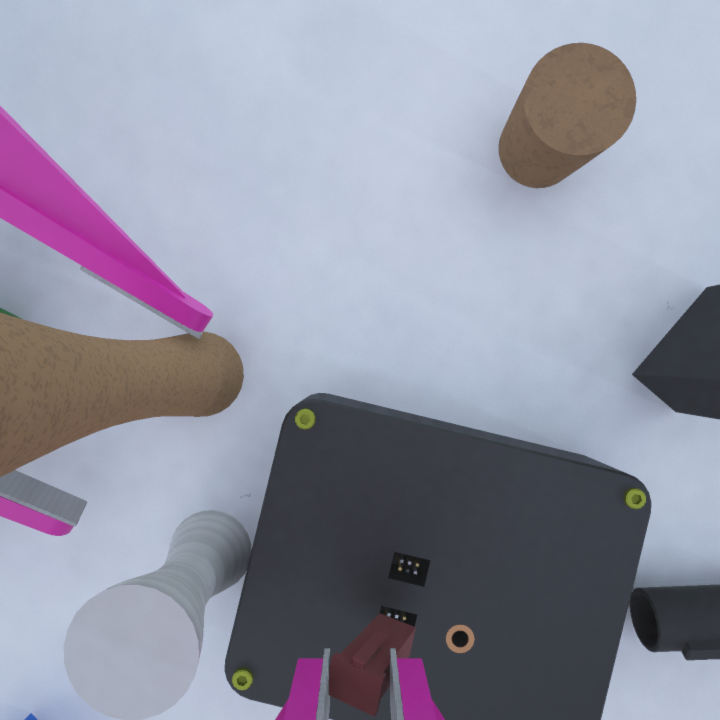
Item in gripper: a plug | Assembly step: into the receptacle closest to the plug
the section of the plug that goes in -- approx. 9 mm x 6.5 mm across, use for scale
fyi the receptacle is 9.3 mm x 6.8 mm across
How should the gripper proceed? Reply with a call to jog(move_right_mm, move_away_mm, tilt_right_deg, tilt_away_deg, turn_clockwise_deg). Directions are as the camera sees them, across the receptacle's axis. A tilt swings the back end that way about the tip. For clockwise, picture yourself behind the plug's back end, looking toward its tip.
jog(0.6, 1.5, 19, 10, 1)
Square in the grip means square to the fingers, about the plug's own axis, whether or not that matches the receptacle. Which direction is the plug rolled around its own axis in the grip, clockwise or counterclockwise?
clockwise
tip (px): (394, 633)
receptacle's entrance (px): (396, 623)
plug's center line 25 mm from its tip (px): (357, 679)
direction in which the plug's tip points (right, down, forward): [0.35, 0.12, 0.93]
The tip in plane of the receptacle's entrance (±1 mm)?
no
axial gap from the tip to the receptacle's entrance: 8 mm
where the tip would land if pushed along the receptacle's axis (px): (392, 617)
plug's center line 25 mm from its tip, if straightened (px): (403, 701)
